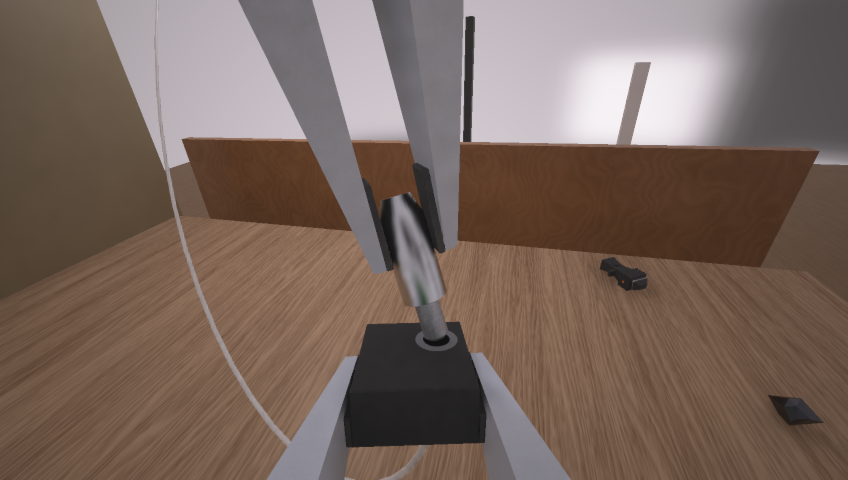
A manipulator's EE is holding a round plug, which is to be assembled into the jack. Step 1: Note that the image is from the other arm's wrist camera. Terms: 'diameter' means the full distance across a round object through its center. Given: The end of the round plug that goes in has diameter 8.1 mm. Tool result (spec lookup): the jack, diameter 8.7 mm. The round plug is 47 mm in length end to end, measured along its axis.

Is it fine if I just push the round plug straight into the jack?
No. Swing the round plug's back end 16 deg right and 4 deg towards the camera, pivoting on its tip. Then push it straight in.
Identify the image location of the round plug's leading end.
[437, 336]
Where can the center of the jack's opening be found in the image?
[436, 339]
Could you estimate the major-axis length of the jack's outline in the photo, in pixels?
27 px
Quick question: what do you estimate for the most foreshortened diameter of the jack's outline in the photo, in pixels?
14 px
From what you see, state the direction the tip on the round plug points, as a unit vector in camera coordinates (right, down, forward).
[0.28, 0.95, 0.13]
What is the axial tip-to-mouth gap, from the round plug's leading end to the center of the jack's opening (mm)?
0.9 mm
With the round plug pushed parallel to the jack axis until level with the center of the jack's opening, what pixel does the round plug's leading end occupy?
[437, 339]
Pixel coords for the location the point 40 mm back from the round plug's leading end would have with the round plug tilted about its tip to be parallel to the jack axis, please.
[436, 215]
